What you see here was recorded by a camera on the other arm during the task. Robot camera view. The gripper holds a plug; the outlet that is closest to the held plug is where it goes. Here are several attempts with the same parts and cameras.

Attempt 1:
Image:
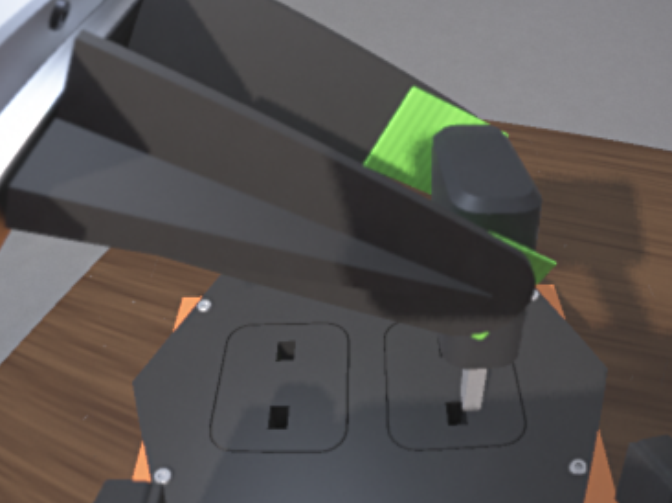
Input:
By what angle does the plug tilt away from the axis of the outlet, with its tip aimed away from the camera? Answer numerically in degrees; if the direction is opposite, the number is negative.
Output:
-7
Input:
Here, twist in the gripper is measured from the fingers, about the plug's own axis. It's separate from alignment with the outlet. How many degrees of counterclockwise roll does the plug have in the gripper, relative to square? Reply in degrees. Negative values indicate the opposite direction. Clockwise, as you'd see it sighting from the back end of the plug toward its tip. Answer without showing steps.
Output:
0
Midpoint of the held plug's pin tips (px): [464, 370]
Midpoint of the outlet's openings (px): [452, 378]
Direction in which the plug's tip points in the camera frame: [0.10, 0.85, 0.51]

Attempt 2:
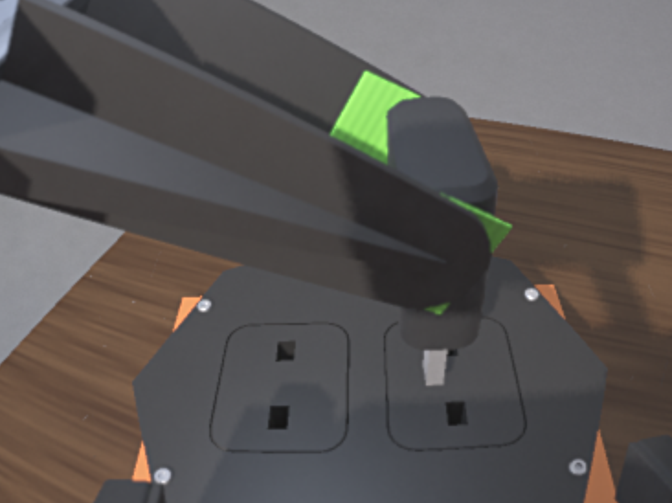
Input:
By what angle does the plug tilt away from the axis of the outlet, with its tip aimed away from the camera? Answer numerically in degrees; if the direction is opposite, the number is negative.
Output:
0
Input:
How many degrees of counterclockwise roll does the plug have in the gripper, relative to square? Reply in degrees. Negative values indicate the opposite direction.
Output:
0
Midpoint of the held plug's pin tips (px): [427, 341]
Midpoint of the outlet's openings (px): [452, 378]
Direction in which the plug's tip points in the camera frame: [0.12, 0.79, 0.61]

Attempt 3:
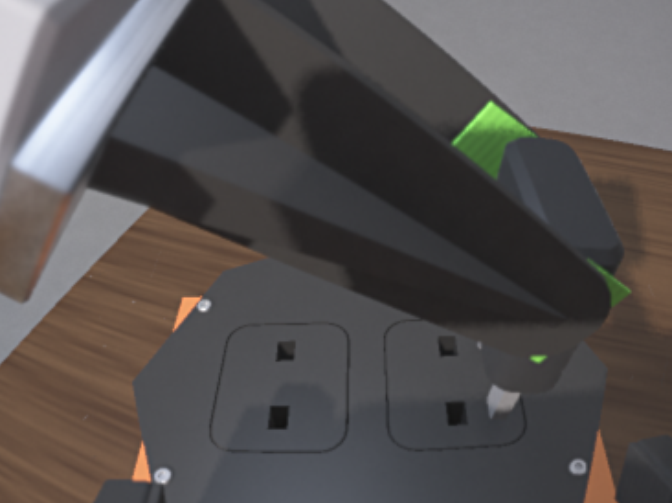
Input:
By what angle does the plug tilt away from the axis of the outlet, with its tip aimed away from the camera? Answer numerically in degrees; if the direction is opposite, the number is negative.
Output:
0
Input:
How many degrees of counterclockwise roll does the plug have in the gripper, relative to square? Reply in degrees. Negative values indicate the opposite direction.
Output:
0
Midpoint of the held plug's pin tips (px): [489, 373]
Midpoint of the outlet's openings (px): [452, 378]
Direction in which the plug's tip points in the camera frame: [-0.02, 0.76, 0.65]

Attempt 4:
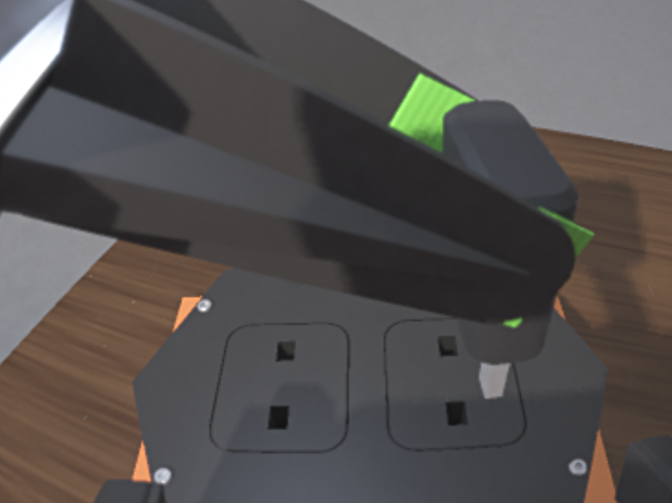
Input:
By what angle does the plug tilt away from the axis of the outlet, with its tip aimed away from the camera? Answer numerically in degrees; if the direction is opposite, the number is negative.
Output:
0
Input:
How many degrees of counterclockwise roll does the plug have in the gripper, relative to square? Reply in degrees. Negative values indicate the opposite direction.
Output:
0
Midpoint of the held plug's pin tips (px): [478, 352]
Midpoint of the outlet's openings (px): [452, 378]
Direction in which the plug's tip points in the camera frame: [0.12, 0.79, 0.61]

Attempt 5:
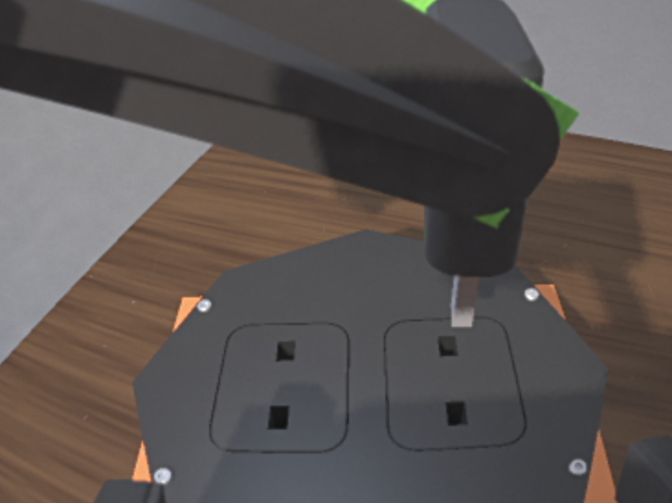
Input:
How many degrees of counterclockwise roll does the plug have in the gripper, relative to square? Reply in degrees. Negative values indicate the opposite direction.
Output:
-11
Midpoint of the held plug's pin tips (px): [458, 281]
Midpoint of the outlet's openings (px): [452, 378]
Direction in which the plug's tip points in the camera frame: [0.10, 0.79, 0.61]

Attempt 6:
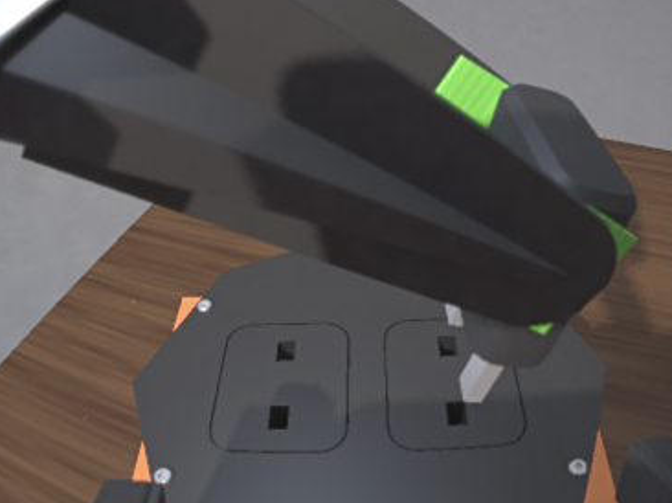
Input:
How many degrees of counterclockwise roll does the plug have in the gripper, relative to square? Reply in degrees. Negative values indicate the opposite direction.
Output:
0
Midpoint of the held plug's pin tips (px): [461, 352]
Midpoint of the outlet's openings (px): [452, 378]
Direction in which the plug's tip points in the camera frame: [-0.15, 0.76, 0.63]

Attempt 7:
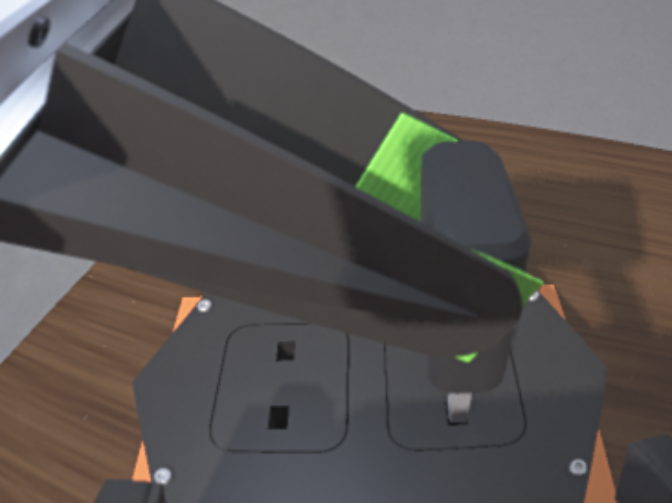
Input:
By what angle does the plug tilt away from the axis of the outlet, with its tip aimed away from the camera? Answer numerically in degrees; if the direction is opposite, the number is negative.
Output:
0
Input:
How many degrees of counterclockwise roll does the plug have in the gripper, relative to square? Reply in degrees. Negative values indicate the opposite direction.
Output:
0
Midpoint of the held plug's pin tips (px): [452, 377]
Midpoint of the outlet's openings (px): [452, 378]
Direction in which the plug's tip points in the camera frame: [0.12, 0.79, 0.61]

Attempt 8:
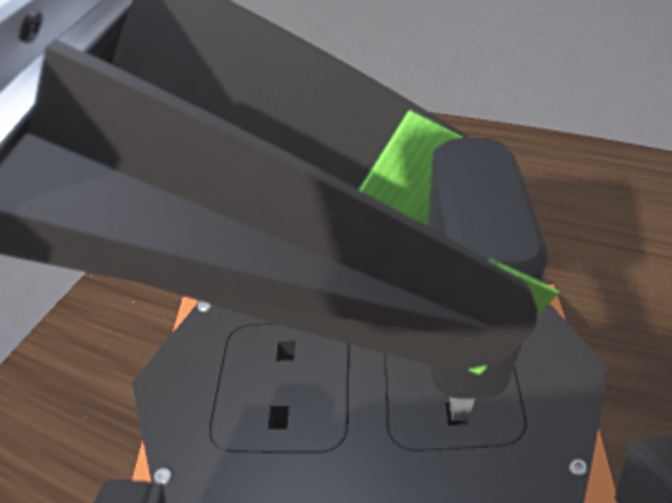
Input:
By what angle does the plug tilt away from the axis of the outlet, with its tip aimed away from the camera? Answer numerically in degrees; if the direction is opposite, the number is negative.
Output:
5
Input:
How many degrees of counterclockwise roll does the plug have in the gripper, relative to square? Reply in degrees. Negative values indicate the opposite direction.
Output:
0
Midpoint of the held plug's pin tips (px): [454, 372]
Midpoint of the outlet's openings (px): [452, 378]
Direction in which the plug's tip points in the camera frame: [0.10, 0.73, 0.68]
